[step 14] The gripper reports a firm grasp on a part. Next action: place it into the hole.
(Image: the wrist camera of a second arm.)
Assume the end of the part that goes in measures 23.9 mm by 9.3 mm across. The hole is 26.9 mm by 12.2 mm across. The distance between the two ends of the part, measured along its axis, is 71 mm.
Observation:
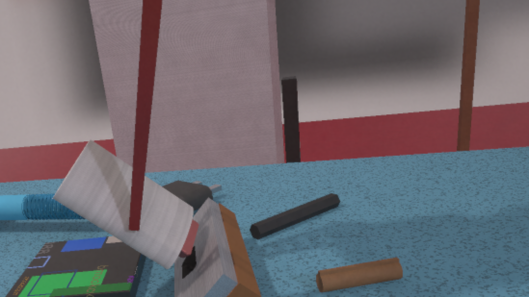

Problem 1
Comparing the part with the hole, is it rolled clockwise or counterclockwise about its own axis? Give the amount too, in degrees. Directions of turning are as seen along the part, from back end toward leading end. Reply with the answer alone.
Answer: Clockwise, 25.3°
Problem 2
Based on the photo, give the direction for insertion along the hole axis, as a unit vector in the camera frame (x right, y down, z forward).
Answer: [0.82, 0.54, 0.19]
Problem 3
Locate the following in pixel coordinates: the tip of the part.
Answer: [190, 243]
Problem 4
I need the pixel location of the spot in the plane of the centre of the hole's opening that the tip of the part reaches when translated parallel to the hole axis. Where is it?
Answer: [199, 249]
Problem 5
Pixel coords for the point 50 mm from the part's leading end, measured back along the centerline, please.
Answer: [108, 190]
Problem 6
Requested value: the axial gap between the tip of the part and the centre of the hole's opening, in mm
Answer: 6.2 mm
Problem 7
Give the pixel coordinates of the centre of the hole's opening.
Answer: [188, 263]
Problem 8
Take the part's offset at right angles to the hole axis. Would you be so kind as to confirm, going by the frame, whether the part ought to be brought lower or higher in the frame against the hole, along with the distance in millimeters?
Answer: Lower, 9.1 mm
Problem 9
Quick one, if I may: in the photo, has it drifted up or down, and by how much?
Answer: Up, 9.1 mm
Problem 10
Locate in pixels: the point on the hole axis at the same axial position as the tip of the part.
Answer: [179, 257]
